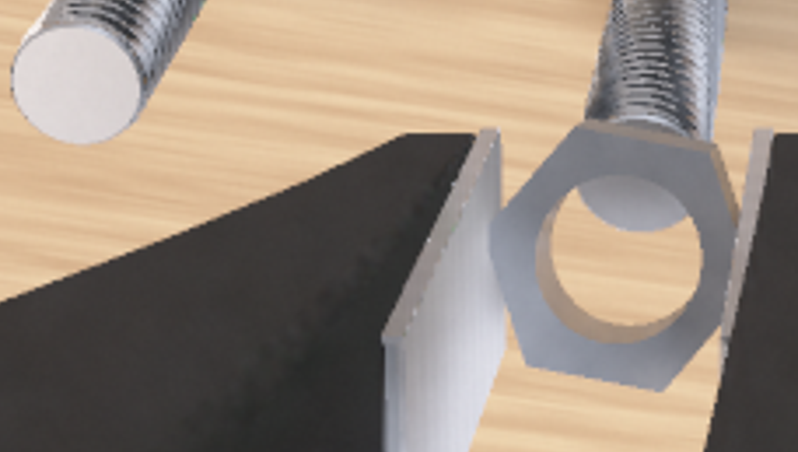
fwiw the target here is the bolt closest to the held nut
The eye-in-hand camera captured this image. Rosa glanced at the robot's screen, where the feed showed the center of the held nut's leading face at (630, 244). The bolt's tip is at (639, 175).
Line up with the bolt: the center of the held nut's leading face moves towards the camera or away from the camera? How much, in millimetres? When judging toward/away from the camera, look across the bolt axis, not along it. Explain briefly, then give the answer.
Leading end at (630, 244), bolt at (639, 175)
Gap along the axis ≈ 6.3 mm
Pushed straight on, it lands at (639, 191)
Its miss has a component of 14.8 px away from the camera
Scale that way ≈ 15.55 px/mm
Offset = 14.8 / 15.55 = 1.0 mm
So: Towards, 1.0 mm
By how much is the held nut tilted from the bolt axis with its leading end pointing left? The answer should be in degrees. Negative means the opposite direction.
-4
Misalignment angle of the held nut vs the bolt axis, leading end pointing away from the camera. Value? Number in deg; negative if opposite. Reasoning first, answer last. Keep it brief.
Leading end at (630, 244)
10 mm back along its center line: (611, 266)
If it were straight, that would be at (614, 337)
The difference has a component of 62.5 px towards the camera
At about 17.06 px/mm, that's 62.5 / 17.06 = 3.7 mm
Its rear end leans asin(3.7 / 10) = 22° that way, so its leading end points away from the camera
So: 22
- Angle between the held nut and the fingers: 14°
